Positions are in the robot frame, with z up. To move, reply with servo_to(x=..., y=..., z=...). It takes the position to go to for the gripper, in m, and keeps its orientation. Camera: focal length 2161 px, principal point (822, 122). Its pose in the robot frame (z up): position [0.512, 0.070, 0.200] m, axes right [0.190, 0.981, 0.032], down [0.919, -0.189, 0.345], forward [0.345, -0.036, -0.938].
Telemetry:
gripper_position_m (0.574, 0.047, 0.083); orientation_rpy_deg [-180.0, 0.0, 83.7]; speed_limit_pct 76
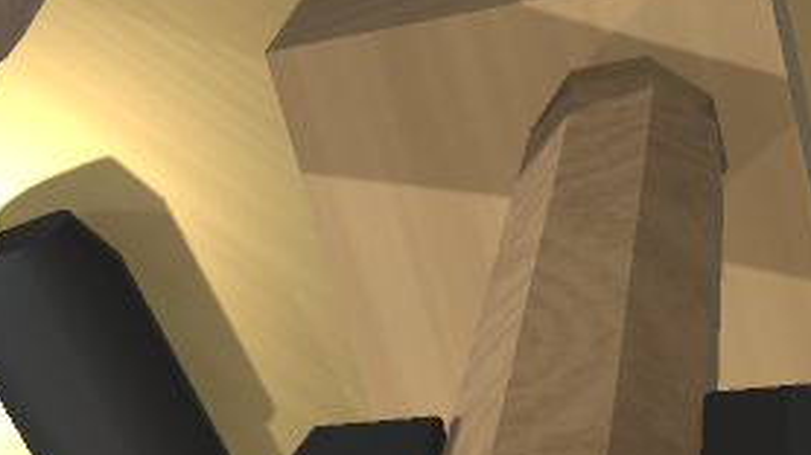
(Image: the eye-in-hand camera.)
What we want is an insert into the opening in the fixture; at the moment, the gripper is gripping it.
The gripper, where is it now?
(0.574, 0.047, 0.083)
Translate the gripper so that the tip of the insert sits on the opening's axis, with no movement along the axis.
servo_to(x=0.574, y=0.047, z=0.083)
